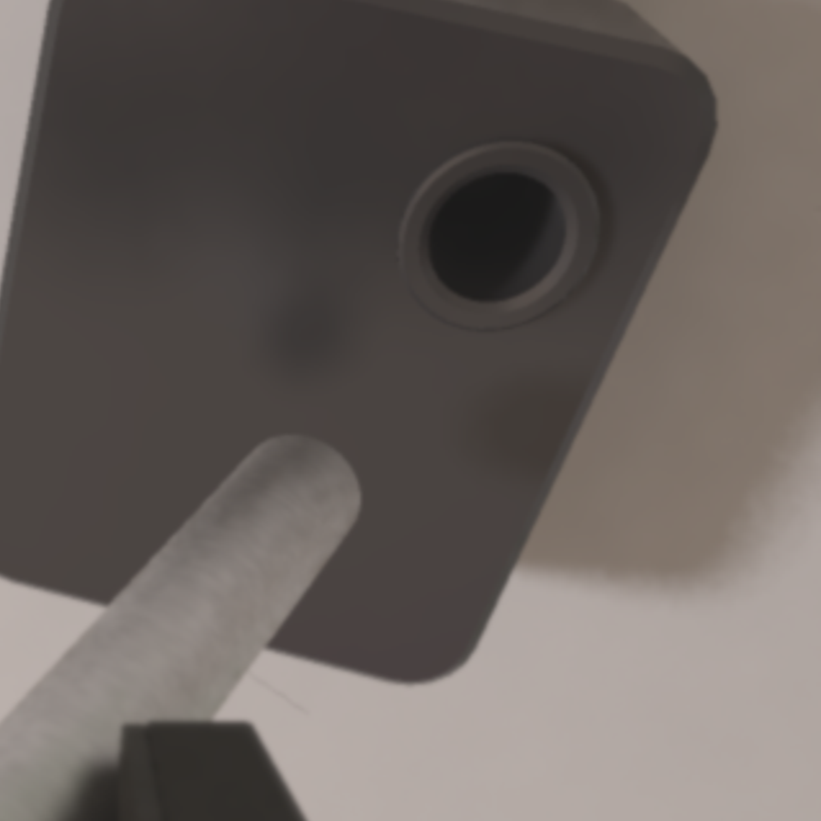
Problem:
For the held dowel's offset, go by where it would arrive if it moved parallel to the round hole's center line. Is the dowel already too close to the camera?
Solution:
No

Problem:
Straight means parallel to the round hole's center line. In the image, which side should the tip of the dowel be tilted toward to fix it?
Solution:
Left

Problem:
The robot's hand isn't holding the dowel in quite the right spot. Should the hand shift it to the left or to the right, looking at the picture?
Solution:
It should shift it to the right.
